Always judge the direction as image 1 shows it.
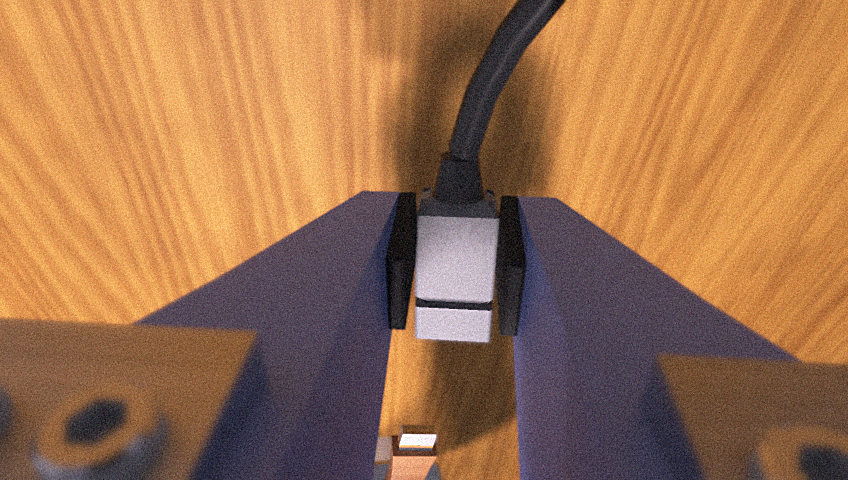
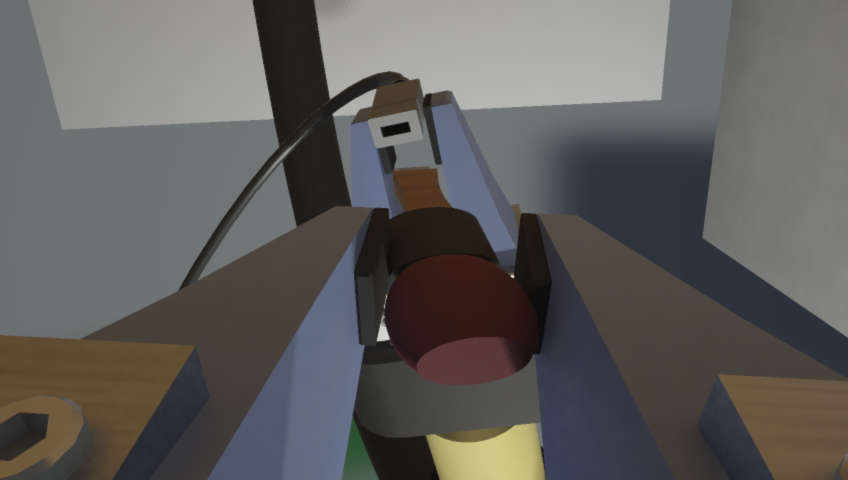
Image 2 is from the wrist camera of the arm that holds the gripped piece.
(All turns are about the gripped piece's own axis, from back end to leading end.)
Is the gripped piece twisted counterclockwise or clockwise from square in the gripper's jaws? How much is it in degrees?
clockwise, 2°
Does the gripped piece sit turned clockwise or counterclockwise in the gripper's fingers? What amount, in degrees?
clockwise, 2°
